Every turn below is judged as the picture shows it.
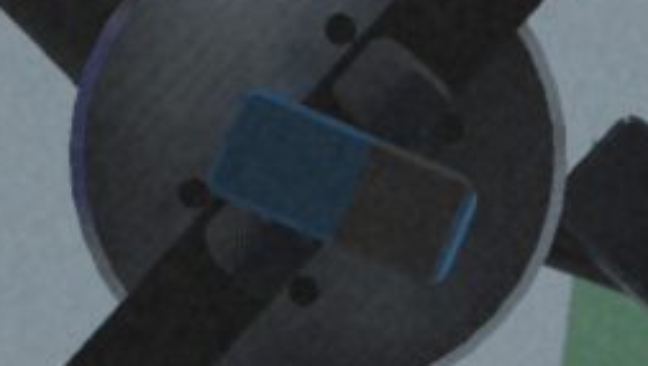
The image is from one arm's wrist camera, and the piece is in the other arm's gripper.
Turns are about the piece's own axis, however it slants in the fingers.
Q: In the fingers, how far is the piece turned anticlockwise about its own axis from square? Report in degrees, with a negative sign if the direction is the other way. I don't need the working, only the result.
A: 19

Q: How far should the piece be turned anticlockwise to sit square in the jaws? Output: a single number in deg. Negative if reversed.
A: -19
